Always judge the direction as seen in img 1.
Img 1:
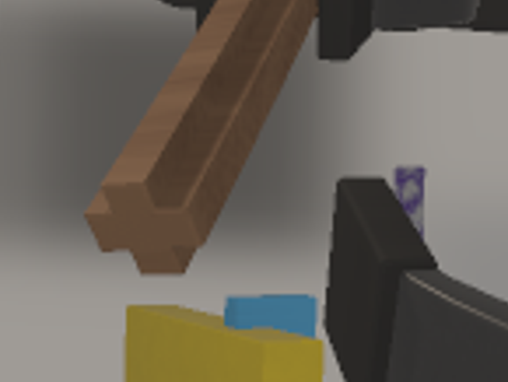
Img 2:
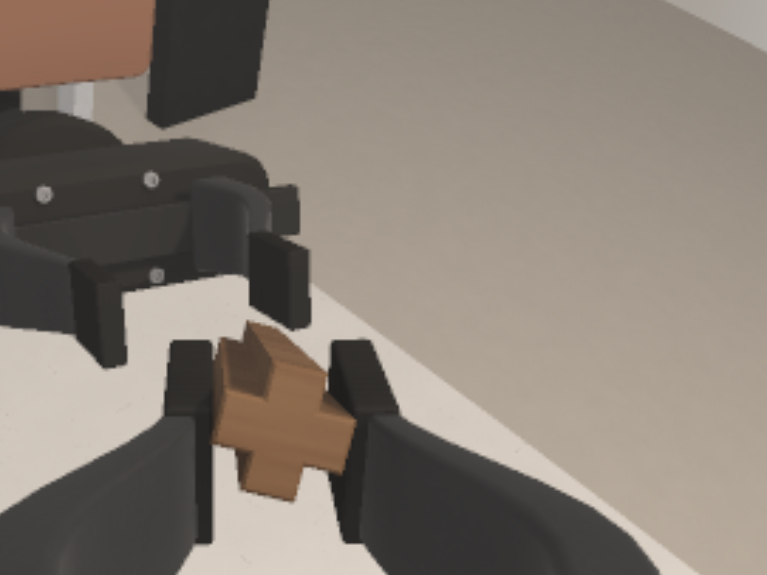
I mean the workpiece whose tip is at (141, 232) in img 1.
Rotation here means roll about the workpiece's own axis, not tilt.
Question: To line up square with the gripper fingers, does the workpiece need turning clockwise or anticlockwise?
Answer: clockwise
